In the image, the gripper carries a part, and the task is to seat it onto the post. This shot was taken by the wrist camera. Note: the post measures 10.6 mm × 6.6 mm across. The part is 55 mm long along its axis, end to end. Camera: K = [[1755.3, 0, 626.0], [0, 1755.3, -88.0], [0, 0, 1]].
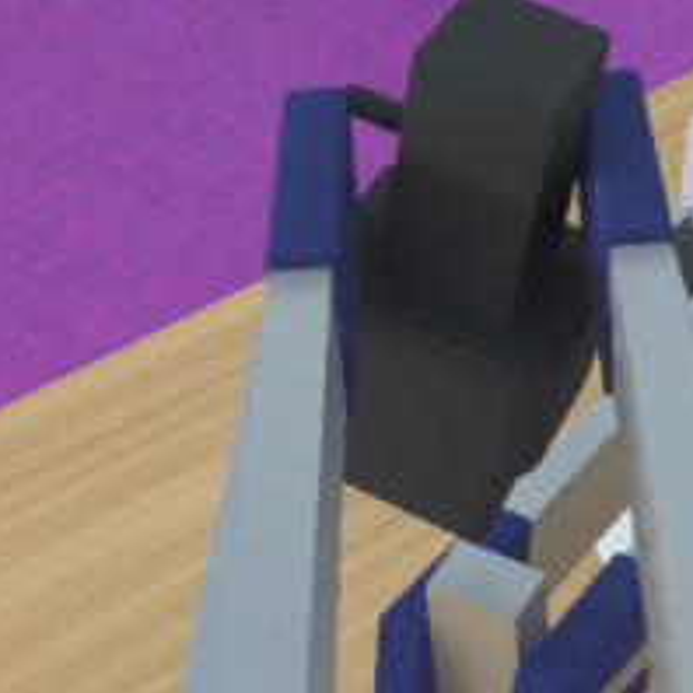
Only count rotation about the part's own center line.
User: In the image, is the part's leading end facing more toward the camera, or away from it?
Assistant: away
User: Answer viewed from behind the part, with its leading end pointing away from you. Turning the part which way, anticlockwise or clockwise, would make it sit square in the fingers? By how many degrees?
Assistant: anticlockwise, 28°
